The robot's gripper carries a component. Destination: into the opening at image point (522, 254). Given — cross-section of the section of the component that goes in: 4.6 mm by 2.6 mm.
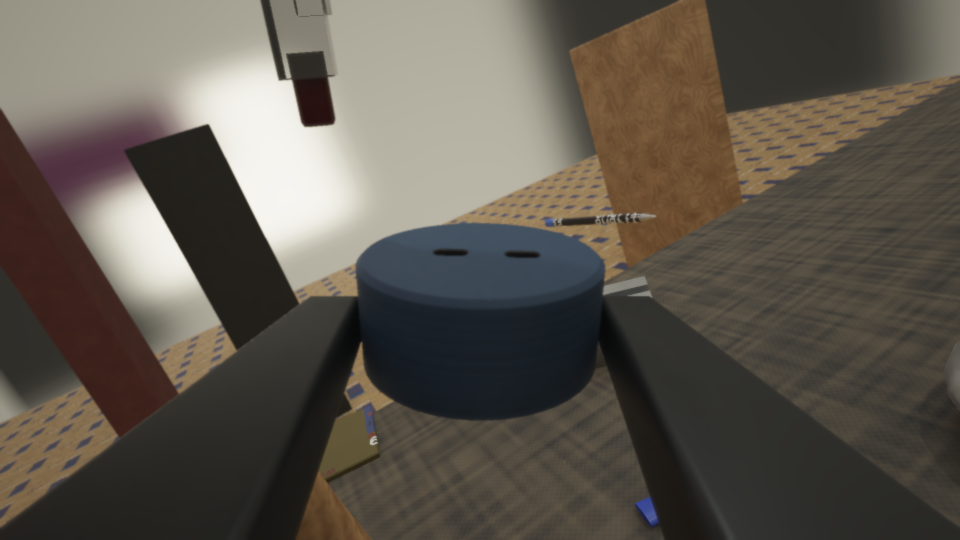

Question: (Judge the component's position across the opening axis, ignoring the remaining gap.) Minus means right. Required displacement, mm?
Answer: -28 mm
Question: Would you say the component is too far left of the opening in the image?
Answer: Yes
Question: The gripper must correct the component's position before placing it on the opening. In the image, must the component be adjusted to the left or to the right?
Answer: To the right
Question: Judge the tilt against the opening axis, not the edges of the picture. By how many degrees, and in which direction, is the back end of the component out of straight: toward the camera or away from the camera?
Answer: 4°, toward the camera
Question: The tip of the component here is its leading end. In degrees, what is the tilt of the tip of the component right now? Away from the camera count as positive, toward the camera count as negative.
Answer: +4°
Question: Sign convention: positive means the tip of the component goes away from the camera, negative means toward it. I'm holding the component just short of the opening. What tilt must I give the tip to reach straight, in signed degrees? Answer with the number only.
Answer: -4
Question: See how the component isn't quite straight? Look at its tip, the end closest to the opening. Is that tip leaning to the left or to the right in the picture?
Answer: Right
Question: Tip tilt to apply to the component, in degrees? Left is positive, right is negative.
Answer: +5°
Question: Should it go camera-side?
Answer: Yes.
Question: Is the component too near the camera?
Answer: No
